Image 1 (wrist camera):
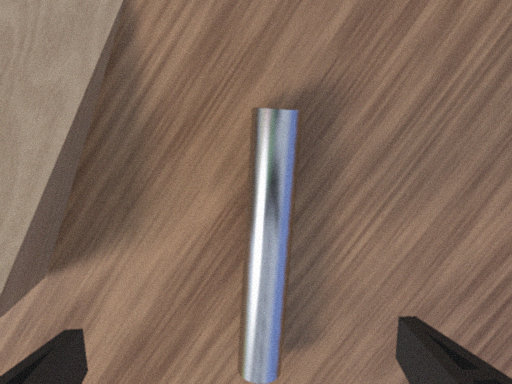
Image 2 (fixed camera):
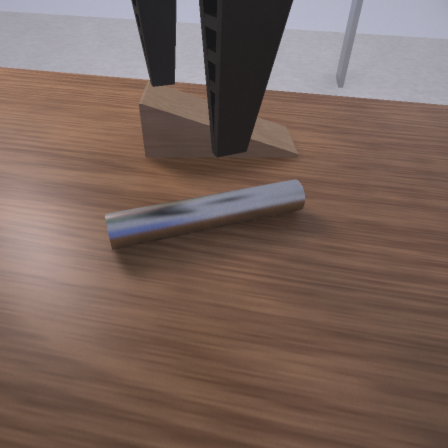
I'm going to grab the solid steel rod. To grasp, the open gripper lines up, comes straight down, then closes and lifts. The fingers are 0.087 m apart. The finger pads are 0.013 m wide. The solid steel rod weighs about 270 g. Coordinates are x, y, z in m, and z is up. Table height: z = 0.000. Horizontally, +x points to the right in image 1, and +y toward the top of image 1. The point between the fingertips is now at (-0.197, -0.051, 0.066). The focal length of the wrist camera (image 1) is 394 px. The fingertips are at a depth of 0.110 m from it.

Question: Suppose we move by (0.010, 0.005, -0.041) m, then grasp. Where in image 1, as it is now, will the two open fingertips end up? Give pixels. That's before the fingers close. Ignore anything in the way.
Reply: (153, 270) and (381, 262)

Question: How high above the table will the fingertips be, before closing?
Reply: 0.025 m

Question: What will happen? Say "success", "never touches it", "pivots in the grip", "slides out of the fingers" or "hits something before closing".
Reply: never touches it

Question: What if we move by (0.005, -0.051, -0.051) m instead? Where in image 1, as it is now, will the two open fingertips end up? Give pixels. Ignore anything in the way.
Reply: (153, 380) and (352, 372)
